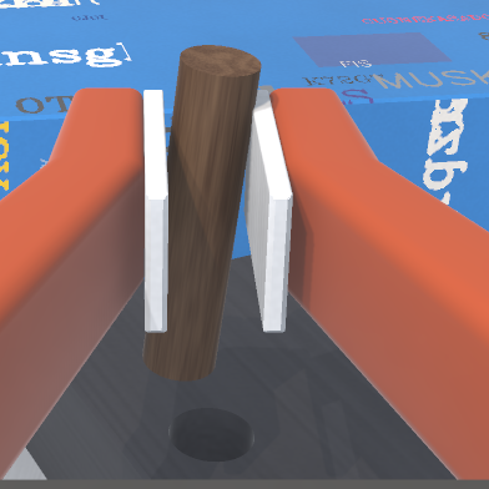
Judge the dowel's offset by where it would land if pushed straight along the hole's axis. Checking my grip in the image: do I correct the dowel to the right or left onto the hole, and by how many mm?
Right, 4 mm
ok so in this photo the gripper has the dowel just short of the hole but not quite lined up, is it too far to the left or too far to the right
too far to the left
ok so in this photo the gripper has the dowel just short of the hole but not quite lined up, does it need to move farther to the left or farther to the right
farther to the right
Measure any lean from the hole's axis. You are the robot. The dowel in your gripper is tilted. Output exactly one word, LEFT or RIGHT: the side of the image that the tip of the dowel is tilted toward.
LEFT
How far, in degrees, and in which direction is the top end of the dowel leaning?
3° to the right
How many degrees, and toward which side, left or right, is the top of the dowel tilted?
3 degrees, right
